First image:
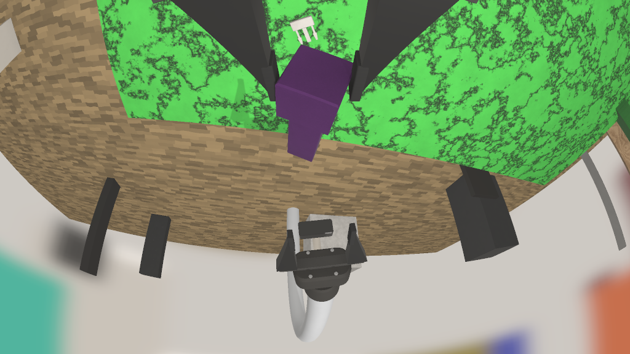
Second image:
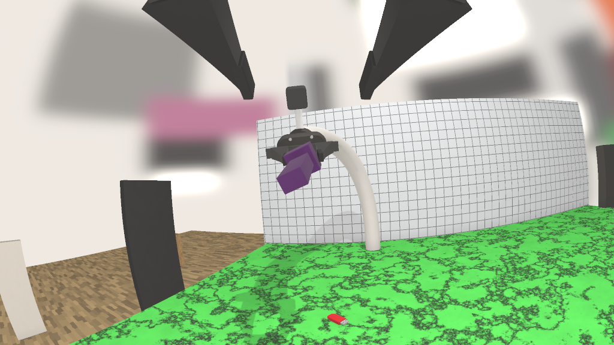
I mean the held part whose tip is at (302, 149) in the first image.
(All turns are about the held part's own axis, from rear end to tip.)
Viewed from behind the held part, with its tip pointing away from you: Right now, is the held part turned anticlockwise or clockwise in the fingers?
Clockwise

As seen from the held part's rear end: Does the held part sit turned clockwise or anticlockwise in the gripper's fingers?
Clockwise

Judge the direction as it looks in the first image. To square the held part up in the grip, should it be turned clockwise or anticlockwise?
Anticlockwise

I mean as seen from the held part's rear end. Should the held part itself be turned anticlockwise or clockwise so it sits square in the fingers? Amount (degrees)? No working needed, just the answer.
20.7 degrees anticlockwise

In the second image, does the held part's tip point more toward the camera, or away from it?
Toward
